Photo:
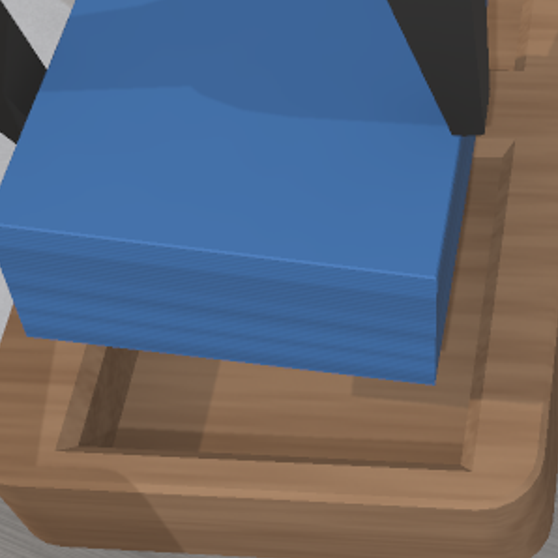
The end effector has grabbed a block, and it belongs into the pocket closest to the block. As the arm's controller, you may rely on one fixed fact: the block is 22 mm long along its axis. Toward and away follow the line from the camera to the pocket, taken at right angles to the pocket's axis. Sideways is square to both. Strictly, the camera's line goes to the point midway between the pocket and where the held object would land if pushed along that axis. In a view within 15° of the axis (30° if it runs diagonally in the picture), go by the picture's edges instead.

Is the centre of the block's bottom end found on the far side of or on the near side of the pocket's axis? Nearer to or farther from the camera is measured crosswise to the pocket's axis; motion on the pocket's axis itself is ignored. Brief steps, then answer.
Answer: Bottom at (272, 208), pocket at (298, 286)
Gap along the axis ≈ 11.3 mm
Pushed straight in, it lands at (289, 257)
Its miss has a component of 29.8 px to the far side
Scale that way ≈ 5.52 px/mm
Offset = 29.8 / 5.52 = 5.4 mm
Answer: Far side
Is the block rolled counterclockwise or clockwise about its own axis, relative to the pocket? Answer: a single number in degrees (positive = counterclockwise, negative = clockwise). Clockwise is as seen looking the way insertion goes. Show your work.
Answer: Across its bottom, its midline runs from (82, 185) to (460, 231)
Matched to the pocket, that would run from (82, 186) to (460, 231)
So it's rolled about 0°
Answer: 0
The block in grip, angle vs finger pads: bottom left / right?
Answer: Left
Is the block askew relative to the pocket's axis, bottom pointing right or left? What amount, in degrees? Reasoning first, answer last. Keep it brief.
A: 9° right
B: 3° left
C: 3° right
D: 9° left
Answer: Bottom at (272, 208)
20 mm back along its center line: (258, 103)
If it were straight, that would be at (235, 109)
The difference has a component of 23.6 px right
At about 8.0 px/mm, that's 23.6 / 8.0 = 3.0 mm
Its top leans asin(3.0 / 20) = 9° that way, so its bottom points left
Answer: D
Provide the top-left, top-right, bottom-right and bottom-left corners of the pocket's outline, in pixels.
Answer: (160, 139), (501, 148), (459, 457), (72, 438)
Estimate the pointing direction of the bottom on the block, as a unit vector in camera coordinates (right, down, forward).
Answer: [-0.08, 0.55, 0.83]
